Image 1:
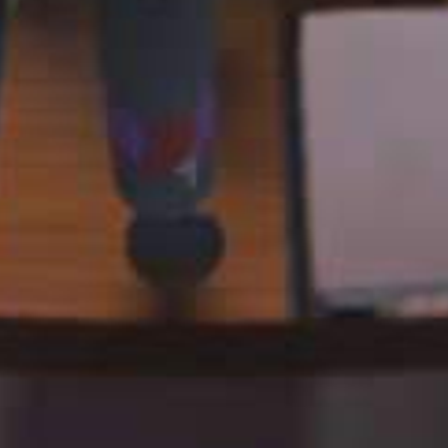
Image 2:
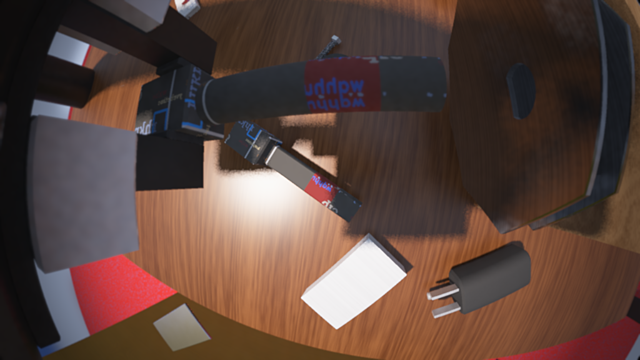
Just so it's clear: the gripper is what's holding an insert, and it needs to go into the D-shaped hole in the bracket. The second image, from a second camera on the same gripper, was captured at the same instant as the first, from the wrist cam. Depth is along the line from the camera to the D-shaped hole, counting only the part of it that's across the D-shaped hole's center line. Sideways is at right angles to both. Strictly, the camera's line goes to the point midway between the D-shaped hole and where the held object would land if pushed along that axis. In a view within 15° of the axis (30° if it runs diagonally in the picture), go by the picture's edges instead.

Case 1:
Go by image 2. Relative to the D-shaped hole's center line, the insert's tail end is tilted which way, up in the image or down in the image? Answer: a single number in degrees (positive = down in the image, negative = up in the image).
0
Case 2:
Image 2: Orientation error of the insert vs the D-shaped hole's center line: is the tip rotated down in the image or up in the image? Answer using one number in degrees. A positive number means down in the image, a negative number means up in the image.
0
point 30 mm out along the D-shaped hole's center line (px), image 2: (412, 80)
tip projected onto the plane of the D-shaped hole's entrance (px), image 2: (519, 94)
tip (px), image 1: (163, 175)
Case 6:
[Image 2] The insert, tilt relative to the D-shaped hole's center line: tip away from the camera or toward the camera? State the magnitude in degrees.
0°
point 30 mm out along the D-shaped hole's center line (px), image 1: (169, 156)
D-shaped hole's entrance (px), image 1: (174, 243)
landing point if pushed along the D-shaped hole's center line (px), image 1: (168, 243)
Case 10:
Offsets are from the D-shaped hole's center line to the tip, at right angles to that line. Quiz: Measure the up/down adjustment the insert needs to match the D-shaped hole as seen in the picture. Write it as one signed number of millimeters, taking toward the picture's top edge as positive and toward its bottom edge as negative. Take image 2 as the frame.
+1 mm
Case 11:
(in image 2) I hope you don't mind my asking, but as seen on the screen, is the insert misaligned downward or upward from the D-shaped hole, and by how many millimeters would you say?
Downward, 1 mm
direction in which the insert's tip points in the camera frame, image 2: [0.98, 0.00, -0.21]
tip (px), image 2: (437, 84)
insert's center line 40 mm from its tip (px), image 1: (153, 18)
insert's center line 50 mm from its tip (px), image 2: (236, 97)
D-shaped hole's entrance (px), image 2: (518, 91)
